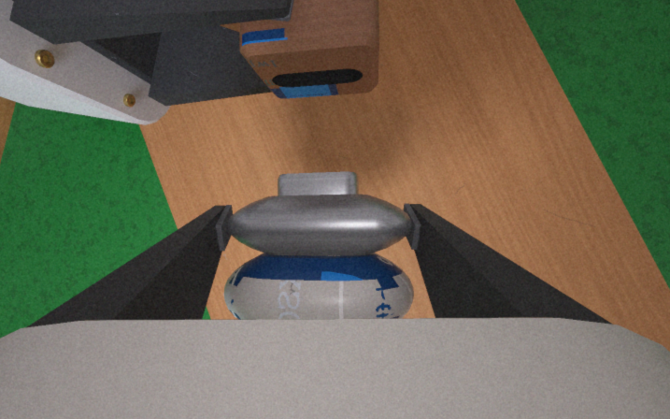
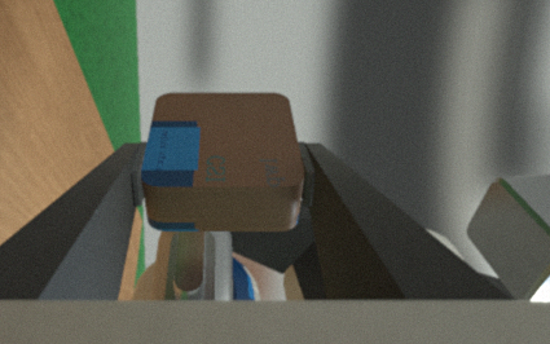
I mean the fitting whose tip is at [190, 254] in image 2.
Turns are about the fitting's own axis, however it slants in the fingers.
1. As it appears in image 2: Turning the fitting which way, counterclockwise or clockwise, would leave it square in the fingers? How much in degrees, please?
Counterclockwise, 9°

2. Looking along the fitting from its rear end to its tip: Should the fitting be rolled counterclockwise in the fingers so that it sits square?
No

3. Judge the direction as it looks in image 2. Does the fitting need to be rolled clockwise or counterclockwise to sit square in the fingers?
Counterclockwise
